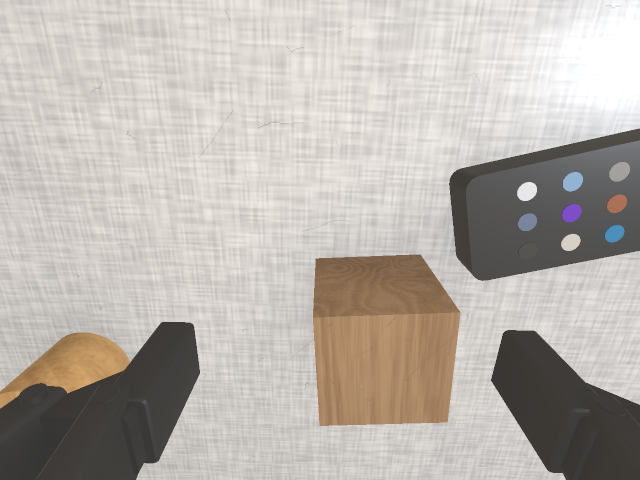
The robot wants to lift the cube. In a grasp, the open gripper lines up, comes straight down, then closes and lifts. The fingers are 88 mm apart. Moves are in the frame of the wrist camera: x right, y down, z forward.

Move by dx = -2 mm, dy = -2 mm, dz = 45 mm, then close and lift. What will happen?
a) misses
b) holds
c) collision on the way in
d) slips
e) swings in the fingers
b

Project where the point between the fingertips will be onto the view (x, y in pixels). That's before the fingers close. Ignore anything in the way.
(334, 313)

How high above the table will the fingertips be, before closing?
15 mm

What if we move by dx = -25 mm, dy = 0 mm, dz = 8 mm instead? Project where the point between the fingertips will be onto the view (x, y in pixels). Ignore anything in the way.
(266, 344)

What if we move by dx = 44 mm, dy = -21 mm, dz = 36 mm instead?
(450, 270)
